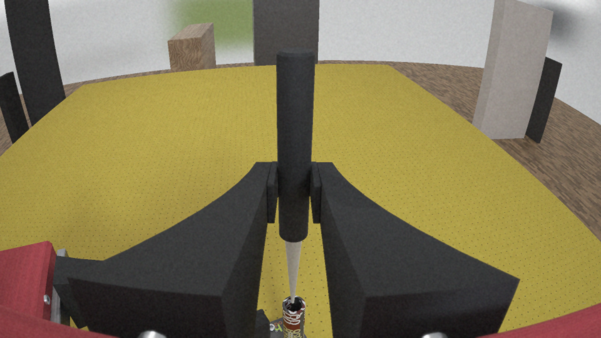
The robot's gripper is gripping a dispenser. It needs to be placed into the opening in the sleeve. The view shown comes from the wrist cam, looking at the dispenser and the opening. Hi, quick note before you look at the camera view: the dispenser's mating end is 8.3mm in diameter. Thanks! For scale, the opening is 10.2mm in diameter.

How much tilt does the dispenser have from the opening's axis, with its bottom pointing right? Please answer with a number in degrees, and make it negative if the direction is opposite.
0
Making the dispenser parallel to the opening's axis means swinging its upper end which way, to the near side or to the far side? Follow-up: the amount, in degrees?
0°
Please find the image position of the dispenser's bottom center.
[292, 302]
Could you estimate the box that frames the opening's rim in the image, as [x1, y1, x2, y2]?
[284, 297, 303, 311]
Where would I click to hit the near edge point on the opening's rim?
[293, 311]
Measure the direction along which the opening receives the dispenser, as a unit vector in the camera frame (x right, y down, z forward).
[-0.01, 0.85, 0.53]
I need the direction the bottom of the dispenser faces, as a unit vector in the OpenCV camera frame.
[-0.01, 0.85, 0.53]
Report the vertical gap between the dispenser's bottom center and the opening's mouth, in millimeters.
2 mm
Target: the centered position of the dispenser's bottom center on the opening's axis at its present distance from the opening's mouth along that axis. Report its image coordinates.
[293, 302]
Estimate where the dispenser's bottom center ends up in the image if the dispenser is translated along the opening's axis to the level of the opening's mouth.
[292, 304]
